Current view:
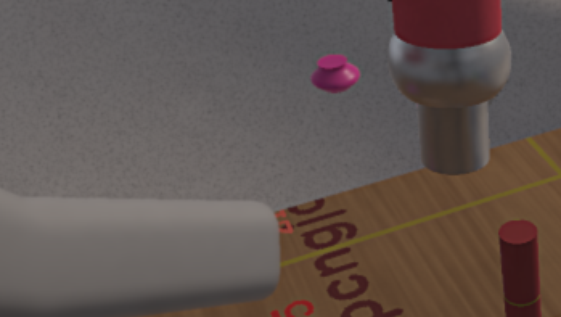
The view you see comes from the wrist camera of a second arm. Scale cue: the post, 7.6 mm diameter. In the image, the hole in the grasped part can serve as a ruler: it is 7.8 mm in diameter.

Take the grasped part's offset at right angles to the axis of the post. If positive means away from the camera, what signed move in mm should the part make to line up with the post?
+6 mm
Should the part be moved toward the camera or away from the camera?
away from the camera
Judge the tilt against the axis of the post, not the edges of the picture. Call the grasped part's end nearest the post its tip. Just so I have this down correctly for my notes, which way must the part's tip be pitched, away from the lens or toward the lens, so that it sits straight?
Away
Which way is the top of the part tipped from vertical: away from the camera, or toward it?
away
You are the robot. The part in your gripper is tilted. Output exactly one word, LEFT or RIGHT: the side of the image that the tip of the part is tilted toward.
LEFT
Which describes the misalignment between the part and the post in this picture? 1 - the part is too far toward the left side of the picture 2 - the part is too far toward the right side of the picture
1
